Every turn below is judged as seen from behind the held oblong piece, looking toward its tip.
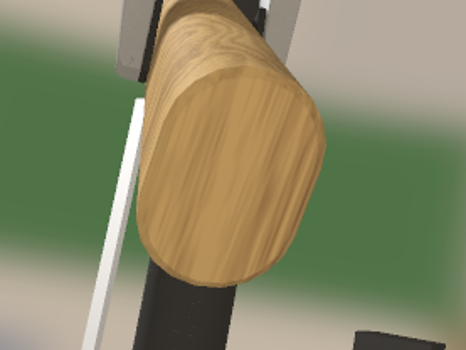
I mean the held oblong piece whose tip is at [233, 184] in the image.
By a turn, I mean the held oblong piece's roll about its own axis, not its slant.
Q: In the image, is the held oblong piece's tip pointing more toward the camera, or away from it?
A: Toward
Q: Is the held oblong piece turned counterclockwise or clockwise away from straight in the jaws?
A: Counterclockwise
